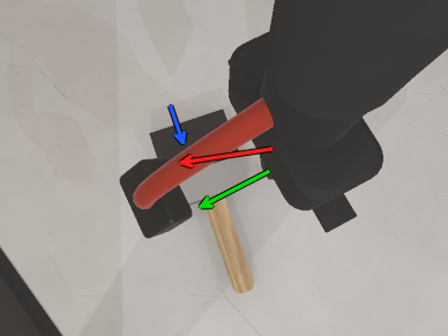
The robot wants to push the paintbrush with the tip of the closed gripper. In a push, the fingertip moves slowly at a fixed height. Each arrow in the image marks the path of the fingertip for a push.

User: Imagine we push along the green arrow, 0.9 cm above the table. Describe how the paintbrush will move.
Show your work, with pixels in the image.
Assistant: The push goes from [268, 171] to [201, 206].
In the image, it goes mostly left.
The center of mass is at [208, 183].
The push's line passes below the center of mass.
Pushing left, below the center of mass, turns it clockwise.
Answer: It slides, and turns clockwise by about 30° (seen from above).
